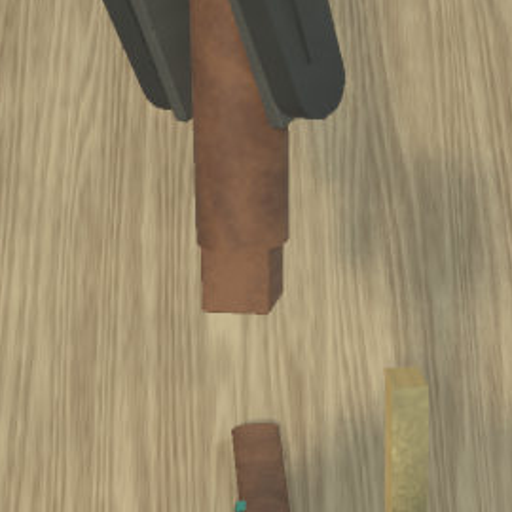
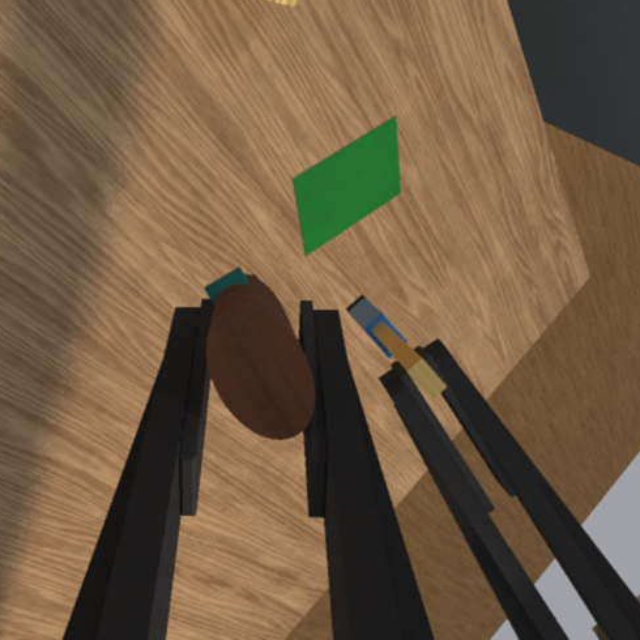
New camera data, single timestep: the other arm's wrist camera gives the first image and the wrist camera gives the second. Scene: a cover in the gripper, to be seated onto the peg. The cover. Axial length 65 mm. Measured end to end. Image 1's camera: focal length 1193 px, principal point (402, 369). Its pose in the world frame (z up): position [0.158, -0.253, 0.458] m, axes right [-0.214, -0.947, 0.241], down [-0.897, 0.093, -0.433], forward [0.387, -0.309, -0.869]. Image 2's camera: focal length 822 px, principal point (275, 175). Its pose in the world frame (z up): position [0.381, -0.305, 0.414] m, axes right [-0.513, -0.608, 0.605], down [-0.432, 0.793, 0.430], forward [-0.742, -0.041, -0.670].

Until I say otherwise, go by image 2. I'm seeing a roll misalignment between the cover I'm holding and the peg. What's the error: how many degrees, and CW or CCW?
11° CW
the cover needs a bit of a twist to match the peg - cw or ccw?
ccw
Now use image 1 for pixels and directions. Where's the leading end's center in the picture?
(244, 301)
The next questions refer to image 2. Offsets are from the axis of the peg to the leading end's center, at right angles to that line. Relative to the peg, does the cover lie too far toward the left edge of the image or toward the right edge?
It lies too far toward the left edge.
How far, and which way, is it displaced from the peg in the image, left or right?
38.2 mm left
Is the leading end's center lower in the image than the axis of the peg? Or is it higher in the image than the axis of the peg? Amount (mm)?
14.7 mm higher
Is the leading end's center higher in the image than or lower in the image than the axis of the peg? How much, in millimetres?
14.7 mm higher
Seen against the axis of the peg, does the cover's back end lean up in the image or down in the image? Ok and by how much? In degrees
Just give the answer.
0°
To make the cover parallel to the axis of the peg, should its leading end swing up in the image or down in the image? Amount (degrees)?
0°
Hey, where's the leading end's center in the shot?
(251, 311)
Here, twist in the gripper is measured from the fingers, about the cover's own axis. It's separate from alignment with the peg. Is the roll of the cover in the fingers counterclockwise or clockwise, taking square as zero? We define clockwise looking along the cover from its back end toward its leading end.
counterclockwise
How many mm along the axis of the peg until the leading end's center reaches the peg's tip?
1.1 mm
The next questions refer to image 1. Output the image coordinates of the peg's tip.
(405, 377)
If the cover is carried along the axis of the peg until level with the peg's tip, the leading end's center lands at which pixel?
(244, 309)
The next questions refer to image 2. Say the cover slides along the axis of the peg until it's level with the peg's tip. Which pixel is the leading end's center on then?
(251, 311)
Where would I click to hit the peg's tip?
(427, 378)
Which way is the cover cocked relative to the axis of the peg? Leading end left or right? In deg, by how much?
2° left
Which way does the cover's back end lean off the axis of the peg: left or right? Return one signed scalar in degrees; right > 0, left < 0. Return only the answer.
2
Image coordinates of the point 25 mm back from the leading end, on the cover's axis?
(254, 329)
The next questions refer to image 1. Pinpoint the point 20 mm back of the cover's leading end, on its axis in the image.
(242, 164)
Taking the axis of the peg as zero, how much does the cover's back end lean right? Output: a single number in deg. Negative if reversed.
1
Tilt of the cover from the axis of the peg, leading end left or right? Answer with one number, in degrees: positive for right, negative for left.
-1
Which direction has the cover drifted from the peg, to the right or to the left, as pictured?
It has drifted to the left.
